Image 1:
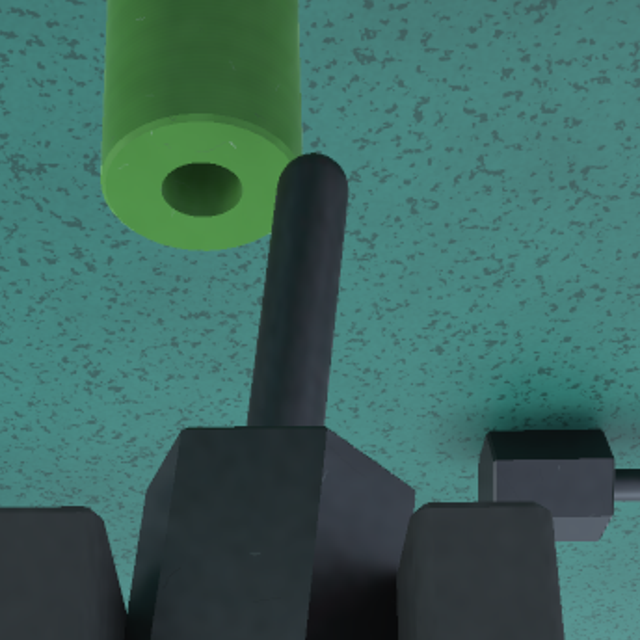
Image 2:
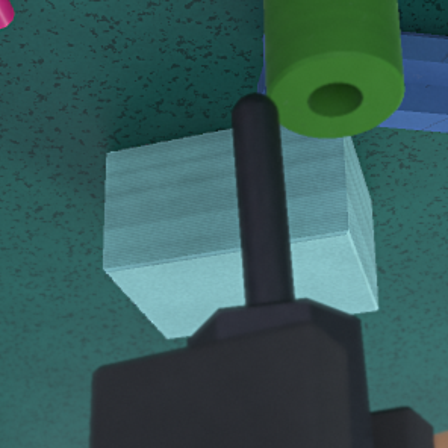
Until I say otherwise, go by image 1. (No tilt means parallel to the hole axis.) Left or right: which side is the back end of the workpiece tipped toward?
Left
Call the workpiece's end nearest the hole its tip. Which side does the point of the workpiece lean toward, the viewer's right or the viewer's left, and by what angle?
The viewer's right, 7°
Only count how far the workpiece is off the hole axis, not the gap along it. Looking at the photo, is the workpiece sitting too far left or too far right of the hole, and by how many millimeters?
Too far right, 8.8 mm
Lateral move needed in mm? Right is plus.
-8.8 mm
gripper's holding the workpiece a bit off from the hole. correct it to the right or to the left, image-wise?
to the left
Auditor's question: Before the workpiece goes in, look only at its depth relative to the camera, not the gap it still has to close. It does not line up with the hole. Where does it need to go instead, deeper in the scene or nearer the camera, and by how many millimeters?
Deeper in the scene, 6.3 mm
